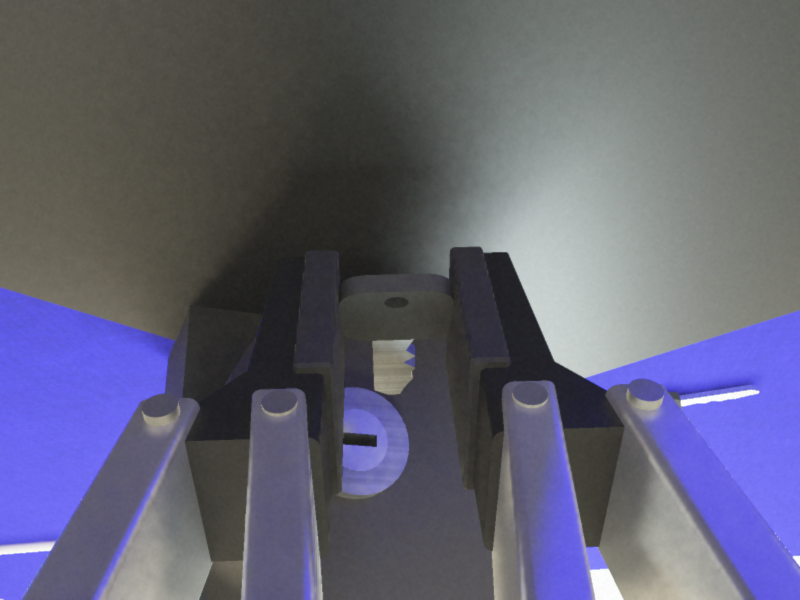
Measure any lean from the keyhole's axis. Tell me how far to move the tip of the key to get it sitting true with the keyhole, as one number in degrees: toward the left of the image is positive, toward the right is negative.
22°
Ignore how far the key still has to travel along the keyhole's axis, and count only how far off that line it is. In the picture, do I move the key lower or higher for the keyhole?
Move it lower in the picture.
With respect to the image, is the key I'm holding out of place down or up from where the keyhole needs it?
up
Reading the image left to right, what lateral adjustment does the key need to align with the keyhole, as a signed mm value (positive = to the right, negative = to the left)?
-2.7 mm
